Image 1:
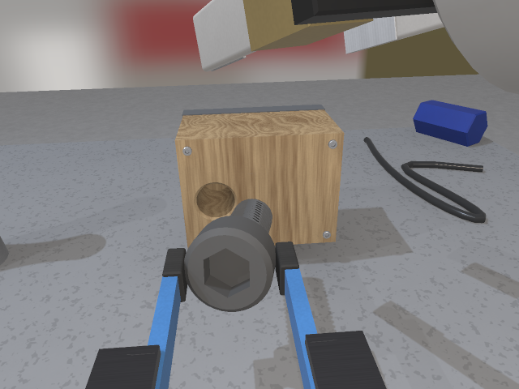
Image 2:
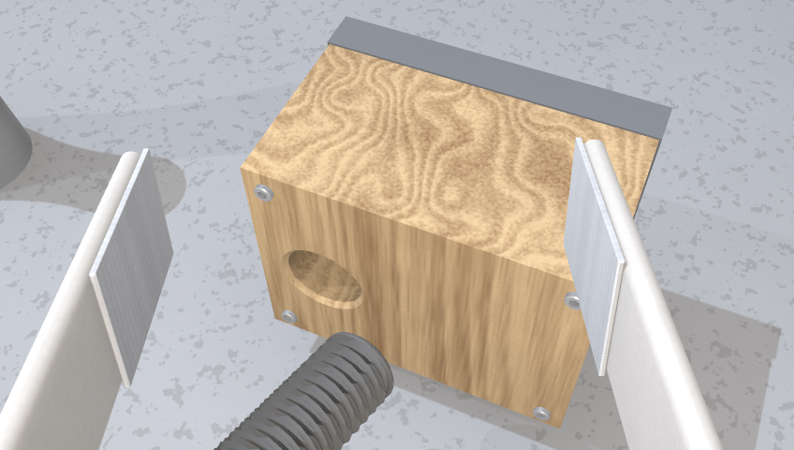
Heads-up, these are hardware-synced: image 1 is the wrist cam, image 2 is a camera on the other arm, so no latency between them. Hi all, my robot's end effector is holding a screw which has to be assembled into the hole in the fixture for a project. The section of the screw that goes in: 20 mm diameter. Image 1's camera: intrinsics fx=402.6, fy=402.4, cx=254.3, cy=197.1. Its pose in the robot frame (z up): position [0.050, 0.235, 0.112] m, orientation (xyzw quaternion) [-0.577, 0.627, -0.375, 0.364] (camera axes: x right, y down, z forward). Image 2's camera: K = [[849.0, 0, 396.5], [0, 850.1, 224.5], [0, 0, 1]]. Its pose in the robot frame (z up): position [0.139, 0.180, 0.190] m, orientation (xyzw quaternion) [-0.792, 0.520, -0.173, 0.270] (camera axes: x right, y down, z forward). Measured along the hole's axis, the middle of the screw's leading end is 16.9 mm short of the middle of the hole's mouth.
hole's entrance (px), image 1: [215, 201]
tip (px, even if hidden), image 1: [252, 217]
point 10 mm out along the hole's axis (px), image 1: [215, 211]
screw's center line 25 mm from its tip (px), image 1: [245, 233]
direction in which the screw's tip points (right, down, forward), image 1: [0.13, -0.24, 0.96]
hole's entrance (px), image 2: [322, 280]
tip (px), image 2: [361, 364]
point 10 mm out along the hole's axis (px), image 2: [303, 312]
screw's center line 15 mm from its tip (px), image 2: [321, 405]
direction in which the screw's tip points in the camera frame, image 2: [0.56, -0.50, 0.66]
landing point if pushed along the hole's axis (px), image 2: [390, 307]
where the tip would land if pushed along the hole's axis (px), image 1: [250, 201]
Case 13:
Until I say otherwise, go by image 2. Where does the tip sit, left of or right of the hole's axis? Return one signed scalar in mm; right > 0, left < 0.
18.0
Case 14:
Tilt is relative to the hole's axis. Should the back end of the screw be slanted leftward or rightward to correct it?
It should be slanted rightward.
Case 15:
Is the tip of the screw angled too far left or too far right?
Too far right
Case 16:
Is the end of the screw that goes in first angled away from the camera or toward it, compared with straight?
away
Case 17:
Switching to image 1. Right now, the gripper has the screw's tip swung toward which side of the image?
Right
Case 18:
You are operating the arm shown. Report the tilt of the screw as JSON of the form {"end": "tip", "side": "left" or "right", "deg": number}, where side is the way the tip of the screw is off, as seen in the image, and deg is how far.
{"end": "tip", "side": "right", "deg": 11}
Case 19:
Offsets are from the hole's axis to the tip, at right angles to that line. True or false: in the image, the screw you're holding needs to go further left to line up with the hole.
True
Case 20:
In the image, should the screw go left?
Yes
